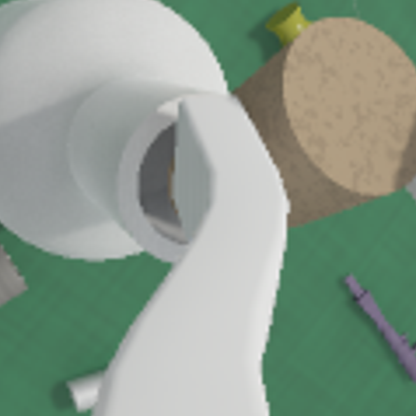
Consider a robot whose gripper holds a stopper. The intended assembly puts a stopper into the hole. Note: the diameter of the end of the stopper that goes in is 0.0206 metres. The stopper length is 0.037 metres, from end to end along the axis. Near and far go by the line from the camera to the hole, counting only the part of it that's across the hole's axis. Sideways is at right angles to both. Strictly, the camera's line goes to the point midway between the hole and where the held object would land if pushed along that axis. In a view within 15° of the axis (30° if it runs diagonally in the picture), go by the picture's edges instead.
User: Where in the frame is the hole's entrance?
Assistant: [201, 181]
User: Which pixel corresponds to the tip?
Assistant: [216, 187]
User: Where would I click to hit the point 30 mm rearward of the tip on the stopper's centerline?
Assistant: [328, 123]
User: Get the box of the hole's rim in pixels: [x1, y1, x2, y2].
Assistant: [137, 114, 262, 246]
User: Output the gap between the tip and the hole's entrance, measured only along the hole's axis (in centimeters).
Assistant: 0.6 cm
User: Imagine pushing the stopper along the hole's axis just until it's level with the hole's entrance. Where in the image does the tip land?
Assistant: [203, 179]
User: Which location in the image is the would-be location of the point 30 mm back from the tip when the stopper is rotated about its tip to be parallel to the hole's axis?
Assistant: [308, 235]
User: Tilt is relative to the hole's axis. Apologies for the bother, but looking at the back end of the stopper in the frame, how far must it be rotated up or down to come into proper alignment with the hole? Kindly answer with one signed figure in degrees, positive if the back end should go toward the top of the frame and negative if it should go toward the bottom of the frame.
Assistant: -26°
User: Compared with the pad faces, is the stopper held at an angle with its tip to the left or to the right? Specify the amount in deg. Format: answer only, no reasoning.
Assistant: left, 15°
